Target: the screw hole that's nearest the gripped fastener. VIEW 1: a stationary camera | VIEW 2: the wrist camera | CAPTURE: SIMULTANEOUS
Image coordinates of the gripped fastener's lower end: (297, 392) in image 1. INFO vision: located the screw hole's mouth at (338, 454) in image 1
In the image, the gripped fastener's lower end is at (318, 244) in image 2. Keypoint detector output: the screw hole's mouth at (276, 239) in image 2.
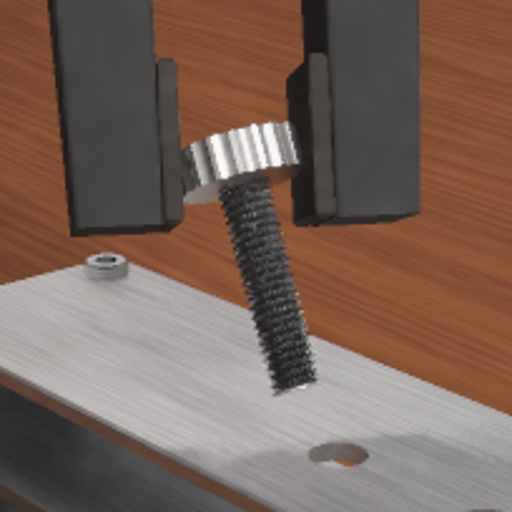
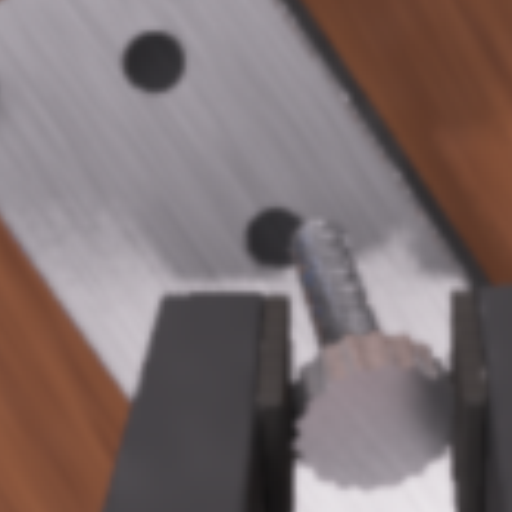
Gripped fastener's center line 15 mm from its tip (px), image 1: (262, 257)
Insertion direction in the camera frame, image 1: [0.00, 0.92, 0.40]
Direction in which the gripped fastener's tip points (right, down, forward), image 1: [0.26, 0.97, -0.05]
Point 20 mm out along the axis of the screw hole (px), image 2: (264, 268)
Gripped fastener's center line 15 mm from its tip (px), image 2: (348, 338)
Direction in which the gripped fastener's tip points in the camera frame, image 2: [-0.18, -0.66, 0.73]
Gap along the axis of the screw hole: 8 mm
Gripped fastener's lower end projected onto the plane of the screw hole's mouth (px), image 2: (320, 233)
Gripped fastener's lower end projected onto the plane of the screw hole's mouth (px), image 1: (297, 459)
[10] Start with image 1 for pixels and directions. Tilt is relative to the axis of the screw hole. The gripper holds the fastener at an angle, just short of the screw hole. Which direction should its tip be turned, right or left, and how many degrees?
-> Left, 16 degrees
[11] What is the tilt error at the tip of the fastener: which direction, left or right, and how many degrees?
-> Right, 16°
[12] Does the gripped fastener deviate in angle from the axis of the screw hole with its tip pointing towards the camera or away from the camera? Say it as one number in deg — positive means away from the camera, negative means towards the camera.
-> -26
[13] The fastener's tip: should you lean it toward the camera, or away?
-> away
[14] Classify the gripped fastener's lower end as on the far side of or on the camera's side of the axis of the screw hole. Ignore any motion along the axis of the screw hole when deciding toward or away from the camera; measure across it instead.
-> Camera's side
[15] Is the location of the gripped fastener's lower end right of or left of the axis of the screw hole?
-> Left
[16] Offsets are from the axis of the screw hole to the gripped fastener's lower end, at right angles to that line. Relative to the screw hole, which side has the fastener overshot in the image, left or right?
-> Left
